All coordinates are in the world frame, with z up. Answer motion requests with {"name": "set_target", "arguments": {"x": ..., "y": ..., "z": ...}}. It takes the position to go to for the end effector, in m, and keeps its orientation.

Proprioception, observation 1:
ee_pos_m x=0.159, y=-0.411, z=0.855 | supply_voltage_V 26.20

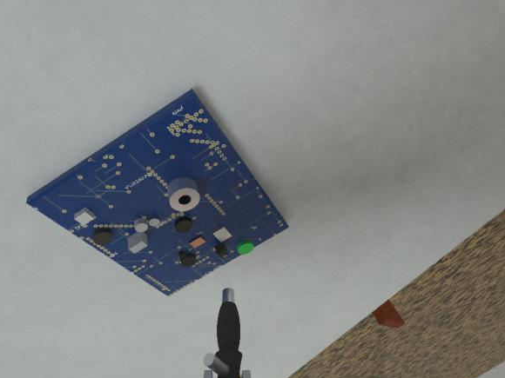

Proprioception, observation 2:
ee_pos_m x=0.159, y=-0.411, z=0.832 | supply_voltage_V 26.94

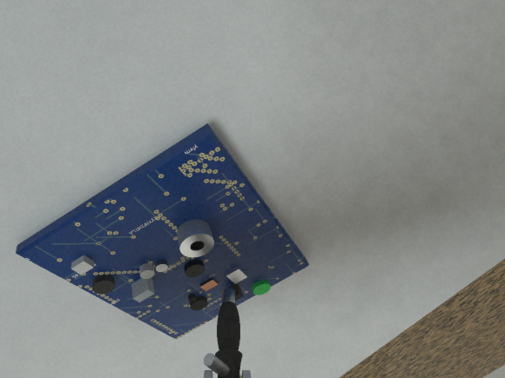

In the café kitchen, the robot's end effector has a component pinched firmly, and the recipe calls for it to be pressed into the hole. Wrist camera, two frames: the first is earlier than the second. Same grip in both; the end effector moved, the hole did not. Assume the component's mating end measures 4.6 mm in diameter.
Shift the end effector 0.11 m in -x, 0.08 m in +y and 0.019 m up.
{"name": "set_target", "arguments": {"x": 0.049, "y": -0.331, "z": 0.851}}
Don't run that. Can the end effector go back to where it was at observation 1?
{"name": "set_target", "arguments": {"x": 0.159, "y": -0.411, "z": 0.855}}
